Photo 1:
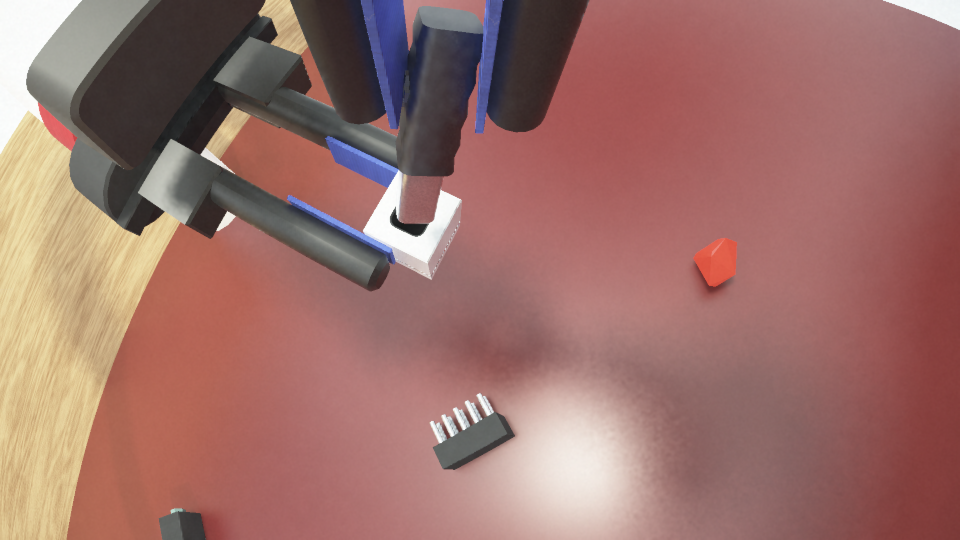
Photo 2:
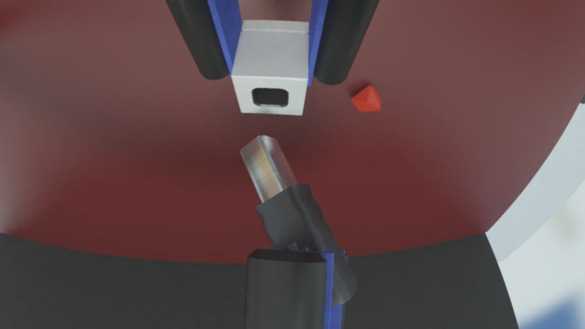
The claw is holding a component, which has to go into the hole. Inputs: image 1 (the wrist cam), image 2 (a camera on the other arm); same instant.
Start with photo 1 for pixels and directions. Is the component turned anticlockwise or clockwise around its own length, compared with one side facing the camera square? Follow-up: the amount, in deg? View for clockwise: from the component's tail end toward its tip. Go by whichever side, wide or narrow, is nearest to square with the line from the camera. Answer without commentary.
Anticlockwise, 12.0°
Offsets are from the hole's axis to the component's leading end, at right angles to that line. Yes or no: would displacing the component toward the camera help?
No
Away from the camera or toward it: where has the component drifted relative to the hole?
Toward it
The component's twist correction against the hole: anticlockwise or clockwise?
The twist correction is clockwise.
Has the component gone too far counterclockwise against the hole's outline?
Yes
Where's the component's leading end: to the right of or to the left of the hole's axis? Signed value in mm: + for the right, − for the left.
0.8
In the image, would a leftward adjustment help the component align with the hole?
Yes
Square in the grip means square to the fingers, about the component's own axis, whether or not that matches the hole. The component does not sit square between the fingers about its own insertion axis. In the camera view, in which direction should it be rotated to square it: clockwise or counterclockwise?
Clockwise
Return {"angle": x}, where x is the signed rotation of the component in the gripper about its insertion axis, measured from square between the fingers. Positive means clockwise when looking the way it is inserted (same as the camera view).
{"angle": -12.6}
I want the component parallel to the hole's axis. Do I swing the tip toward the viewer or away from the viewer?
Away
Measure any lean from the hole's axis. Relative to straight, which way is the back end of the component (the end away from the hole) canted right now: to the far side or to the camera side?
Far side
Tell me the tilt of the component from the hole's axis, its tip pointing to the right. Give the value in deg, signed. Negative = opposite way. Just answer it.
-16.0
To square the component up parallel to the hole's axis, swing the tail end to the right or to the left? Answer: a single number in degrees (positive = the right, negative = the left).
-16.0
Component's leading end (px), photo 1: [414, 210]
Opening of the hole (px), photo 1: [412, 214]
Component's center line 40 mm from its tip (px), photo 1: [443, 53]
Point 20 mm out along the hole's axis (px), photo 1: [404, 185]
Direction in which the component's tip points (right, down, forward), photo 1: [-0.23, 0.61, 0.76]
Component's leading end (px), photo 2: [257, 145]
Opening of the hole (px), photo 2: [270, 98]
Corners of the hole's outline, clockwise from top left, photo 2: [252, 88], [287, 89], [286, 107], [255, 105]
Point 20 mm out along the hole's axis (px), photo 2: [264, 163]
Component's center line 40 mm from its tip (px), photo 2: [321, 277]
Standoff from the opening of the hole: 13.6 mm
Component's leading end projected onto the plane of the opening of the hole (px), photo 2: [262, 103]
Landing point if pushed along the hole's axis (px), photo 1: [418, 228]
